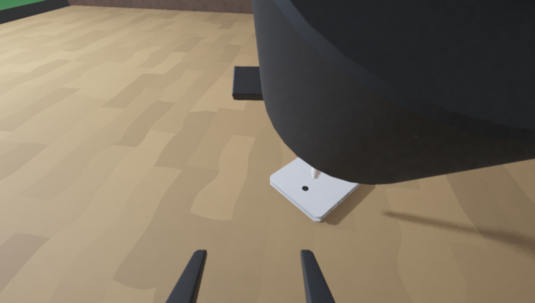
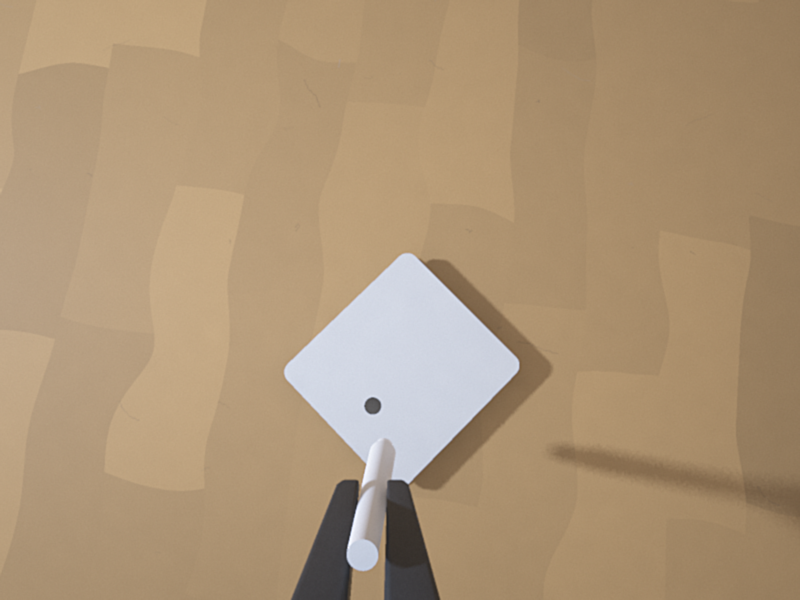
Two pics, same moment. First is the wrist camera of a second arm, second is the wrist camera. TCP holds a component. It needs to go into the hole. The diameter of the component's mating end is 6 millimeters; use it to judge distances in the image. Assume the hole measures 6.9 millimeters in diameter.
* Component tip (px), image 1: (315, 176)
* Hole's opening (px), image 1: (305, 188)
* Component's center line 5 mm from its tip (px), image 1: (315, 172)
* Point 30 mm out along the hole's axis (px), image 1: (308, 166)
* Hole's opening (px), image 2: (372, 405)
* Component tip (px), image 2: (384, 446)
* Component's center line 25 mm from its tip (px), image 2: (378, 476)
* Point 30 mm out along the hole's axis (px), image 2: (368, 417)
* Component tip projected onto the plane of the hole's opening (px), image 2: (385, 431)
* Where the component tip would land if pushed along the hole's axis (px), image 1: (311, 196)

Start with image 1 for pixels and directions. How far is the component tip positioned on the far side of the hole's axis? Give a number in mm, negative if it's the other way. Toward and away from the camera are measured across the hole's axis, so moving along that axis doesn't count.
-9

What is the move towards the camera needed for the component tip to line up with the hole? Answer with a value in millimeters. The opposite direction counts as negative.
-9

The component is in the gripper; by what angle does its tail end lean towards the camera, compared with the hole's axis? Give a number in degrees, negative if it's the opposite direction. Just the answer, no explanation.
6.7

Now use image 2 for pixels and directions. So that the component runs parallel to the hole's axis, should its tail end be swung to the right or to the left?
Right

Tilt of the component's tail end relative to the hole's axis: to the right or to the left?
Left

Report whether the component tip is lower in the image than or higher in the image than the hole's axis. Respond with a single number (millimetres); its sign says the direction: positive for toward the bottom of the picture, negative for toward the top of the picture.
10

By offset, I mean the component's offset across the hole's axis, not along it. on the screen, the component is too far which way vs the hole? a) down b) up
a
